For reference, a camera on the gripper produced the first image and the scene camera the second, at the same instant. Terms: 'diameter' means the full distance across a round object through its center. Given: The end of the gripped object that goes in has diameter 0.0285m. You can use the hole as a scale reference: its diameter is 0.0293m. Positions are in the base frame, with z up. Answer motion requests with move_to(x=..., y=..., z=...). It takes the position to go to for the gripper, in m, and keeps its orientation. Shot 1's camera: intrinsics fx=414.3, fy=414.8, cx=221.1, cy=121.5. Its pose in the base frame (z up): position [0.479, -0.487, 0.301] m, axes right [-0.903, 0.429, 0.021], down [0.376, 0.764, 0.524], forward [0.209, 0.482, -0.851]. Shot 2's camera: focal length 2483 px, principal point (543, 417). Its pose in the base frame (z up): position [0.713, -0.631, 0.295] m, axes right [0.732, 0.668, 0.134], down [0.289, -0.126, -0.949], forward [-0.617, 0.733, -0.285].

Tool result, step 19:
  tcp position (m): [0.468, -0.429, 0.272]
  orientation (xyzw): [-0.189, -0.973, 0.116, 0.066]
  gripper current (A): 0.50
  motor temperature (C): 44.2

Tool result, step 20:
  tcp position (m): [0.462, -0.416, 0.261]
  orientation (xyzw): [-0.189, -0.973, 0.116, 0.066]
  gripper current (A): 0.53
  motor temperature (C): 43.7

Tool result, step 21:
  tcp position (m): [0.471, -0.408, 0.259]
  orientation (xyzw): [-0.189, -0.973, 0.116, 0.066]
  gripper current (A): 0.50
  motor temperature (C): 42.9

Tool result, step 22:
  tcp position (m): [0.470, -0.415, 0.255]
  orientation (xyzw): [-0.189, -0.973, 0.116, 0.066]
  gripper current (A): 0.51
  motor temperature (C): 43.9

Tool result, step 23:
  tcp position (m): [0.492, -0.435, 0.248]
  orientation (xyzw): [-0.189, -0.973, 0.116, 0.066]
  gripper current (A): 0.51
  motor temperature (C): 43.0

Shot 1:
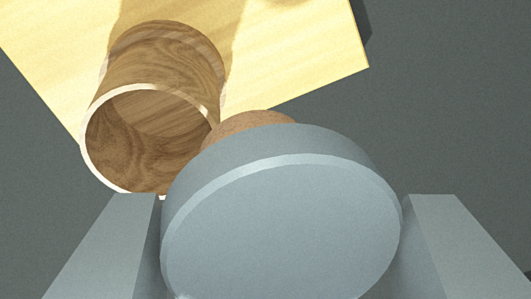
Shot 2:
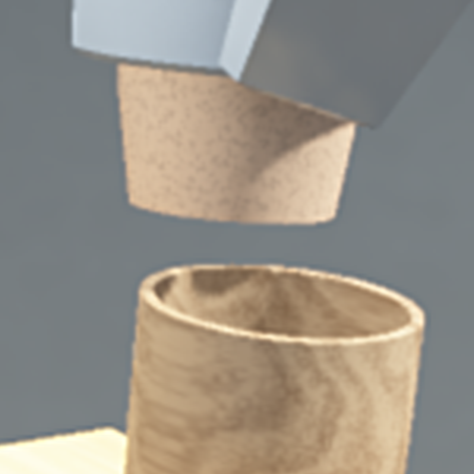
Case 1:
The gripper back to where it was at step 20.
move_to(x=0.462, y=-0.416, z=0.261)
